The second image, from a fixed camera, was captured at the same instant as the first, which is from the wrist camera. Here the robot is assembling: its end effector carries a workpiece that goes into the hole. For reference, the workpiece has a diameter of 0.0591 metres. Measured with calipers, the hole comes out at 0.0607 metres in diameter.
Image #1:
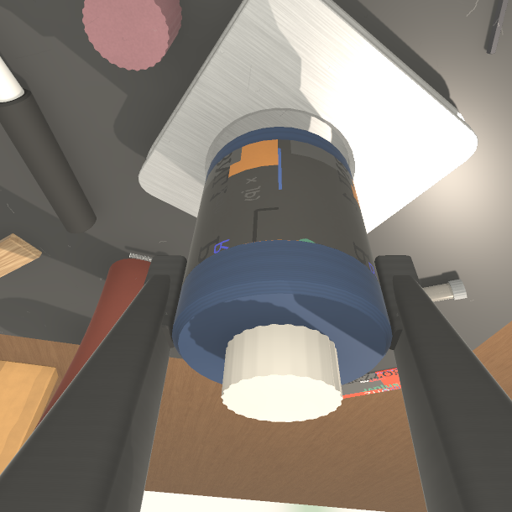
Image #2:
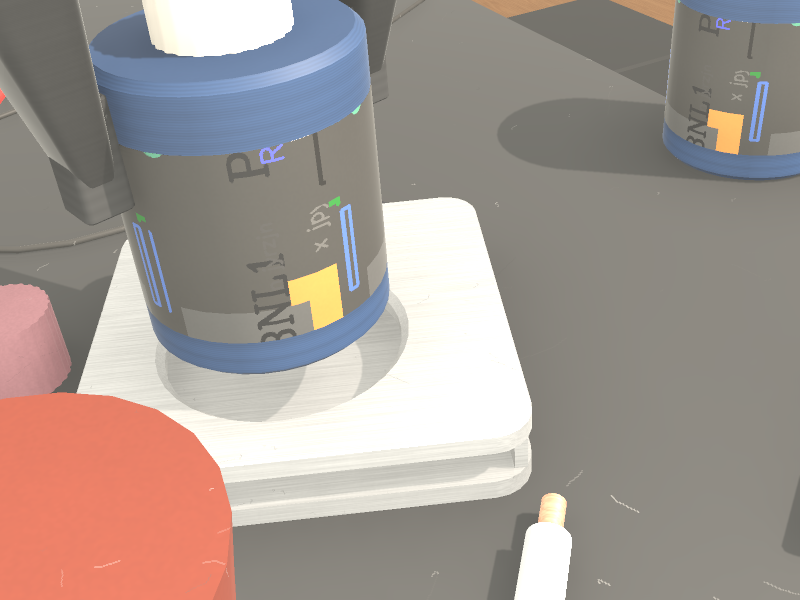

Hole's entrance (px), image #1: (279, 175)
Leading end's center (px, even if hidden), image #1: (278, 186)
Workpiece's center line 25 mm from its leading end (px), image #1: (279, 231)
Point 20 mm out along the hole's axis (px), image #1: (279, 206)
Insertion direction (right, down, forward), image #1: [0.03, -0.65, 0.76]
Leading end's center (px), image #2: (272, 303)
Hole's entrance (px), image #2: (282, 334)
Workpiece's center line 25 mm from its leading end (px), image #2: (256, 217)
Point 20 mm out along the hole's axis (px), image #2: (270, 269)
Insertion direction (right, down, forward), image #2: [0.07, 0.82, 0.57]
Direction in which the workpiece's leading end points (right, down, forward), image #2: [0.07, 0.82, 0.57]
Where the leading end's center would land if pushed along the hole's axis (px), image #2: (278, 333)
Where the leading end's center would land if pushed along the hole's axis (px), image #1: (278, 172)

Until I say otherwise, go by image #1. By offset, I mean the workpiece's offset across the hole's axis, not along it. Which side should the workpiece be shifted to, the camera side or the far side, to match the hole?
The far side, 1.5 mm.

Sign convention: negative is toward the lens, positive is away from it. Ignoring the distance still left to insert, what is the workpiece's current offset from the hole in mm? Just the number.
-1.5

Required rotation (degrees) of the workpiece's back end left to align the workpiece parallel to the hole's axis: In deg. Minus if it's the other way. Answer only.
0
